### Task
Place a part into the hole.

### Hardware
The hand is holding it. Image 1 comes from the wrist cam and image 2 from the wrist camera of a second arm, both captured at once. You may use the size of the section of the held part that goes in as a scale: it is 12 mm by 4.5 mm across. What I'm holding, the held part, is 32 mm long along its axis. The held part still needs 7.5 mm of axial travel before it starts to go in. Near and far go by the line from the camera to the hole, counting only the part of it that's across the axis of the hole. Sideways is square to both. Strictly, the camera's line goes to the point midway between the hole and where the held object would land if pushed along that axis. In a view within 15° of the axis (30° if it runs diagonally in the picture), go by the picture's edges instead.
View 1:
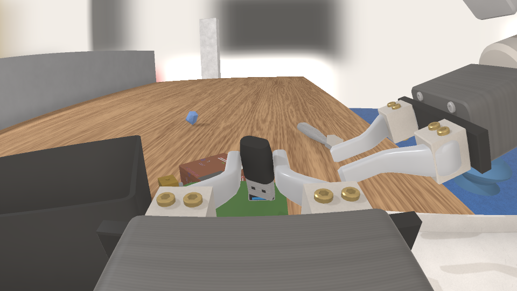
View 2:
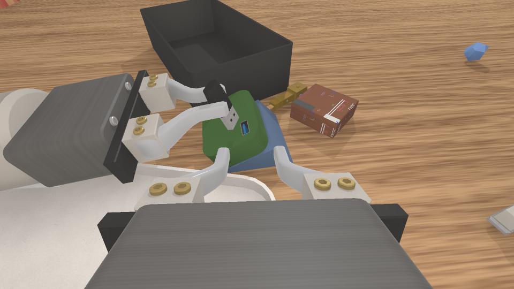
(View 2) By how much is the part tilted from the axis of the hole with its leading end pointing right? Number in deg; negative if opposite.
-5

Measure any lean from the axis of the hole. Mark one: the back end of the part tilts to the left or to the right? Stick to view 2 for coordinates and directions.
right

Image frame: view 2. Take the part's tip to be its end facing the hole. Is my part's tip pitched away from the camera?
No.

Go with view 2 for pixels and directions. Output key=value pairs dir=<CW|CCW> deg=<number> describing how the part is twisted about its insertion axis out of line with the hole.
dir=CW deg=28

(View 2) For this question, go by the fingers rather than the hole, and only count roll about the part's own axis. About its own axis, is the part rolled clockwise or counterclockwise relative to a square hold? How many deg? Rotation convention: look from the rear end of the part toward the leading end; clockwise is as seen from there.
28° clockwise
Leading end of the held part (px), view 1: x=261, y=194
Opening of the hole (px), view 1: x=261, y=195
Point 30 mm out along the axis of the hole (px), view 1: x=260, y=153
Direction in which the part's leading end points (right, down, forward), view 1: [0.10, 0.77, 0.63]
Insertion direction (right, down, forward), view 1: [0.02, 0.73, 0.68]
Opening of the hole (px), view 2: x=244, y=127
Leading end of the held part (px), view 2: x=233, y=123
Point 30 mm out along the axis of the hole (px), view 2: x=222, y=97
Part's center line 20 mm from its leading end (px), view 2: x=219, y=101
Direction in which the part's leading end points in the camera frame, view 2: [0.39, 0.65, 0.65]
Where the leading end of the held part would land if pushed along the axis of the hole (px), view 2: x=239, y=130
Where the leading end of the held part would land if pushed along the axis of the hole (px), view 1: x=261, y=203
